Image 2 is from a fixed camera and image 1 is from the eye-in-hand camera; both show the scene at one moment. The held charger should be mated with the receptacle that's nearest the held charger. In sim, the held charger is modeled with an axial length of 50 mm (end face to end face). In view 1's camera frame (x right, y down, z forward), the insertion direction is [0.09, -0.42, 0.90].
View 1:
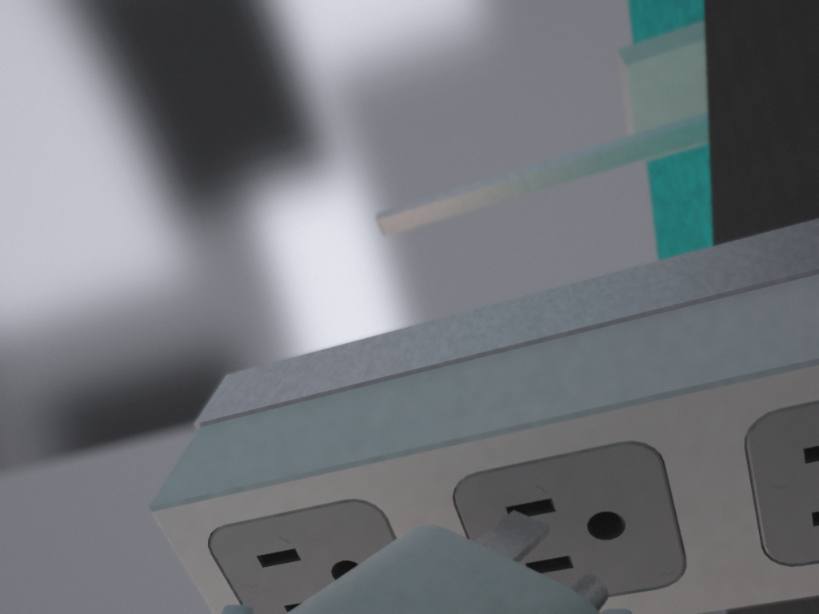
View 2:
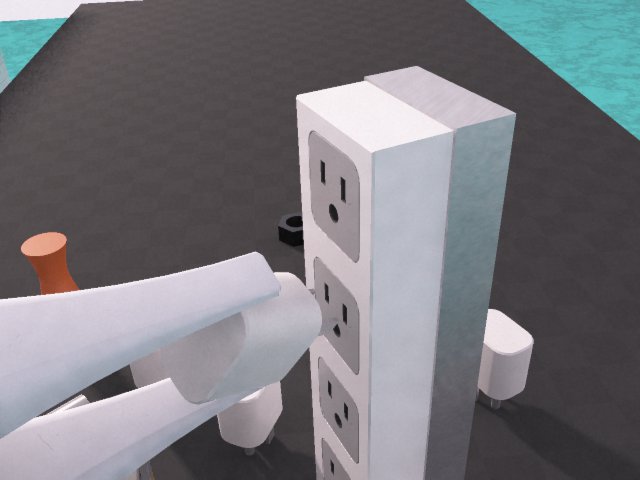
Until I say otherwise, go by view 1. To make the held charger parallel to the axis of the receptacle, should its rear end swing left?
No
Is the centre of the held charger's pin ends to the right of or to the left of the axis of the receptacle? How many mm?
Left, 2.9 mm
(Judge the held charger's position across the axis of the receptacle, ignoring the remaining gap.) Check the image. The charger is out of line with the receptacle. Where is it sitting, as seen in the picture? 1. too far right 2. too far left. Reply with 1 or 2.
2
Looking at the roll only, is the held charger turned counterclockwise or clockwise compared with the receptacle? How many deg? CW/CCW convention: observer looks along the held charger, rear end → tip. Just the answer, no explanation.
Clockwise, 18°
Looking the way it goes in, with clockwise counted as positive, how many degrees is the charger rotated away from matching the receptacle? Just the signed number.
+18
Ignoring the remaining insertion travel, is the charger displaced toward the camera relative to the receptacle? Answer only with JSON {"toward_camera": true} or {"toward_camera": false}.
{"toward_camera": true}
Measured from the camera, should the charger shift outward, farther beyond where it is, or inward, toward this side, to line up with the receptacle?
Outward
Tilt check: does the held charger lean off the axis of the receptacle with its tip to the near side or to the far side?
Far side
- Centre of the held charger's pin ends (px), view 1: (557, 571)
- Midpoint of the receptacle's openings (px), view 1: (570, 532)
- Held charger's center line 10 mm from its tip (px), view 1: (526, 603)
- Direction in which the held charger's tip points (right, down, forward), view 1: [0.62, -0.16, 0.77]
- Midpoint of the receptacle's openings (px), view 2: (335, 315)
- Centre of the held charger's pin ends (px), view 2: (312, 321)
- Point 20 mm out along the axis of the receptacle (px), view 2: (281, 334)
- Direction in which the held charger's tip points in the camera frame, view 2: [0.59, 0.00, 0.81]
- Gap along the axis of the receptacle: 9.6 mm
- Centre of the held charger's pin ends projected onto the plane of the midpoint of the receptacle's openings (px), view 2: (338, 312)
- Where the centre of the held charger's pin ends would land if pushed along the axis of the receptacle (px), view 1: (551, 526)
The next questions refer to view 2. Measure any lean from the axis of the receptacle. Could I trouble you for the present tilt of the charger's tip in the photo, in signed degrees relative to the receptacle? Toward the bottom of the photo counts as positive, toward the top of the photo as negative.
+6°
